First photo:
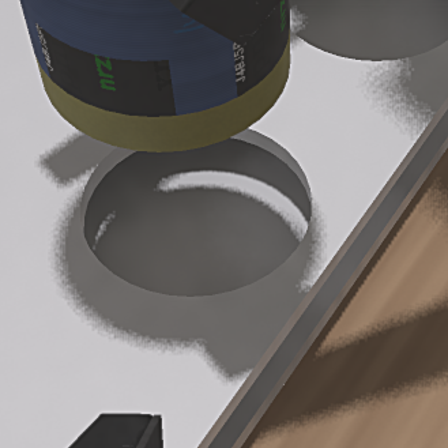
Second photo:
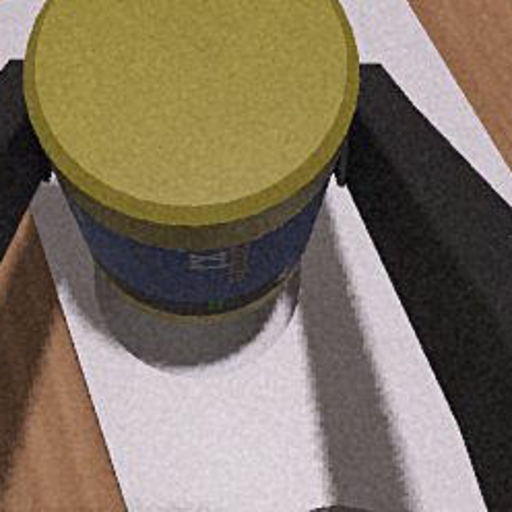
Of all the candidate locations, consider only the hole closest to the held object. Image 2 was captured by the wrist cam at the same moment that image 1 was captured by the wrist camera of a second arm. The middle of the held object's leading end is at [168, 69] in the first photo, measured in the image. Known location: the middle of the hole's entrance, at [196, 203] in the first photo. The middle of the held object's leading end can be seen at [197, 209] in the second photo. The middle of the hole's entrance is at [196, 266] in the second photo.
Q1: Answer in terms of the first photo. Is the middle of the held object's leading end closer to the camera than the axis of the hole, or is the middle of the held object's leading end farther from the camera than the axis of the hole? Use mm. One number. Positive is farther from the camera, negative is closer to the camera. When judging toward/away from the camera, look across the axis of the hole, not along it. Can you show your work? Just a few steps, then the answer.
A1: The first photo: bottom at [168, 69], hole at [196, 203]
The second photo: bottom at [197, 209], hole at [196, 266]
Let g be the gap along the axis, d the offset away from the first photo's camera, and s the offset to the right in the first photo
s ≈ -1.8 mm
In the first photo it looks 26.4 mm out along the axis: 0.66 g + 0.75 d = 26.4
In the second photo it looks 0.4 mm across the axis (right is positive): 0.86 d - 0.51 s = 0.4
Solving: g = 40.7 mm, d = -0.6 mm
So: -0.6
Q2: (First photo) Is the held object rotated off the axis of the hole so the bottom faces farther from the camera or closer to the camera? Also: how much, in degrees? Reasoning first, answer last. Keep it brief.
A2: If it were straight, the held object would be seen about 48° from end-on
It's seen about 48° from end-on
Its top leans 48 - 48 = 0°
So: 0°
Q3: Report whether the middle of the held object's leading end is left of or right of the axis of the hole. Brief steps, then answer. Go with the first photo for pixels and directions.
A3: Bottom at [168, 69], hole at [196, 203]
Gap along the axis ≈ 40.4 mm
Pushed straight in, it lands at [189, 206]
Its miss has a component of 8.1 px left
Scale that way ≈ 4.42 px/mm
Offset = 8.1 / 4.42 = 1.8 mm
So: Left
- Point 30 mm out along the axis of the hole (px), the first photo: [182, 105]
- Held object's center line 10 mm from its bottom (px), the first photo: [162, 28]
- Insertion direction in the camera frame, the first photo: [-0.03, 0.53, 0.85]
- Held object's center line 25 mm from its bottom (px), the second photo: [195, 169]
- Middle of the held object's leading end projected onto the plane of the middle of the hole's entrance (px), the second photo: [198, 259]
